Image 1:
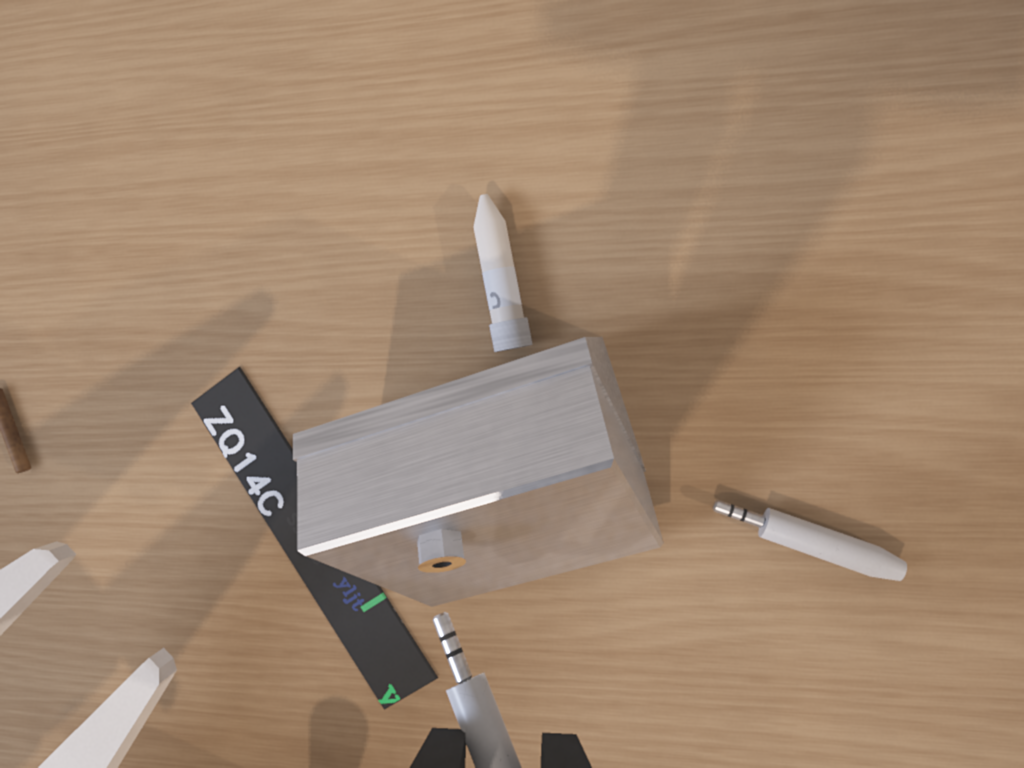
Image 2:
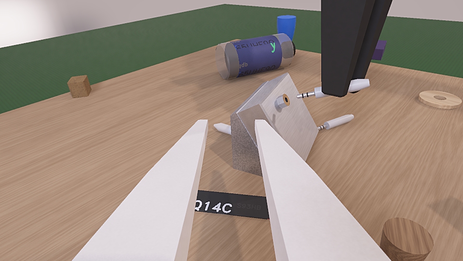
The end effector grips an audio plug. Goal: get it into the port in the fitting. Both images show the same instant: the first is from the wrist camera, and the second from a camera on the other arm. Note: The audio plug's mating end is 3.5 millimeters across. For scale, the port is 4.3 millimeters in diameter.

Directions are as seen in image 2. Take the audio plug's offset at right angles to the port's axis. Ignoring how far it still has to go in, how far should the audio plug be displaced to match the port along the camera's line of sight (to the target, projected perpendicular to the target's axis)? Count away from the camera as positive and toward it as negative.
+2 mm
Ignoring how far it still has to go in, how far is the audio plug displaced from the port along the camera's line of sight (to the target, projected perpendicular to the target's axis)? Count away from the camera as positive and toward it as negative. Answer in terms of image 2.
-2 mm
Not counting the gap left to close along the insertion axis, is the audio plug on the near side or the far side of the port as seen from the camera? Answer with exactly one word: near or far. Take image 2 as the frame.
near
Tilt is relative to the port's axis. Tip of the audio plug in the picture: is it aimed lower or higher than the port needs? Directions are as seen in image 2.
higher
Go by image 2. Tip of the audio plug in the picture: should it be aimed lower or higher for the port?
lower
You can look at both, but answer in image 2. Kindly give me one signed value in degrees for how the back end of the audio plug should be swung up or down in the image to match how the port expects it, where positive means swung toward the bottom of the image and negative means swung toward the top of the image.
-11°
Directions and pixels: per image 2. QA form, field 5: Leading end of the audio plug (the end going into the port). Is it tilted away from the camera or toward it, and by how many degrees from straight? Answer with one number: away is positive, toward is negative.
-14°
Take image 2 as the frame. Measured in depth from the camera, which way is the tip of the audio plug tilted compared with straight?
Toward the camera
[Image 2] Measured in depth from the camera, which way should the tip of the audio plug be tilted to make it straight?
Away from the camera
